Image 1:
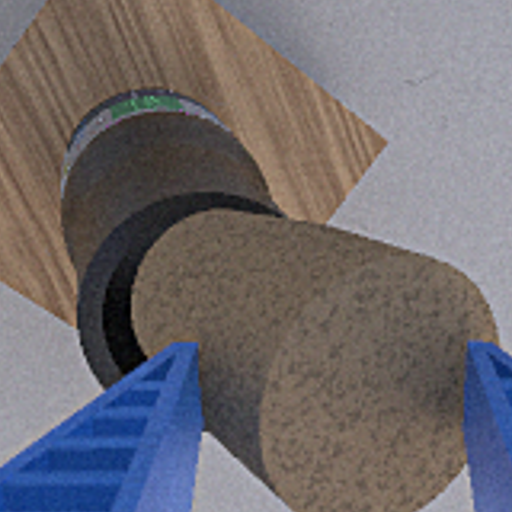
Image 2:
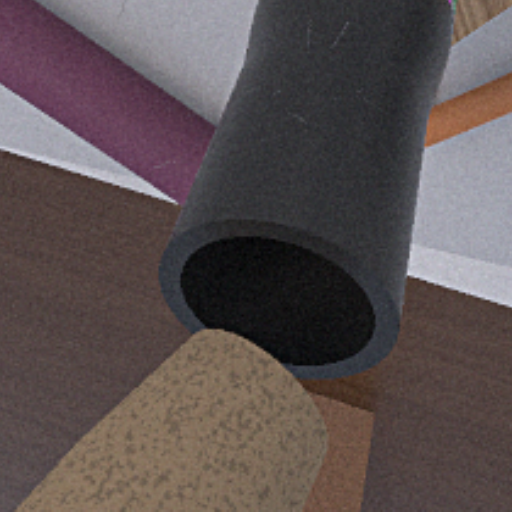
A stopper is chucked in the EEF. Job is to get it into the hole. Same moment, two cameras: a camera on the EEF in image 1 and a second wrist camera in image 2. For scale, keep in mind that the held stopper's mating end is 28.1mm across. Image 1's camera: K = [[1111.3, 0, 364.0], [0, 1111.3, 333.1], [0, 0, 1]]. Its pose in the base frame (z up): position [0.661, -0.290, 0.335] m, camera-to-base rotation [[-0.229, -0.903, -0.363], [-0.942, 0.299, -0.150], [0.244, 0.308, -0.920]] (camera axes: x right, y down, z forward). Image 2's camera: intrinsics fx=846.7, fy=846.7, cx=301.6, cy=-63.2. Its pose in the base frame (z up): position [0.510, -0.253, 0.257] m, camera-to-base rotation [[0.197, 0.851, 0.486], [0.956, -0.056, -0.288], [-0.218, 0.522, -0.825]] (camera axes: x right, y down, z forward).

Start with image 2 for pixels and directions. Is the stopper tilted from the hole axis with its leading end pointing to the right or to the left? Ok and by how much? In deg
20 degrees right
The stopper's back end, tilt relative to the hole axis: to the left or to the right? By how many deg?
20 degrees left
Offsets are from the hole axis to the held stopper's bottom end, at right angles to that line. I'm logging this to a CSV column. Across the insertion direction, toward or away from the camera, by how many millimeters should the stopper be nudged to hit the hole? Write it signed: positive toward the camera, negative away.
5.6
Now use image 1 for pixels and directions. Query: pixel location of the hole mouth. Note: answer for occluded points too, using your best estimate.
(206, 316)
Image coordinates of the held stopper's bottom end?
(214, 297)
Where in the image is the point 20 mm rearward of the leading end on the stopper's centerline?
(293, 342)
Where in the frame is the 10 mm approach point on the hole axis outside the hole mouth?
(215, 338)
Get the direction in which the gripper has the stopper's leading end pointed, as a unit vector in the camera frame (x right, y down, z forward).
[-0.56, -0.29, 0.78]
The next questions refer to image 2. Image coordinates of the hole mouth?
(275, 304)
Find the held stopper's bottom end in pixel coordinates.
(255, 396)
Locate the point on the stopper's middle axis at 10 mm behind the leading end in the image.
(209, 461)
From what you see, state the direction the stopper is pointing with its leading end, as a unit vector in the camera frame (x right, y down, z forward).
[0.53, -0.42, 0.73]
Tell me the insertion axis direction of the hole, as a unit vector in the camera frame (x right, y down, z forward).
[0.22, -0.52, 0.82]
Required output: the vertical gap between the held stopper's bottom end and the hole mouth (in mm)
10.3
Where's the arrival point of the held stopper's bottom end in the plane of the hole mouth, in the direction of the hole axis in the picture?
(273, 328)
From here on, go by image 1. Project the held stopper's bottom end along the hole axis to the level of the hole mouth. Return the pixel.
(205, 276)
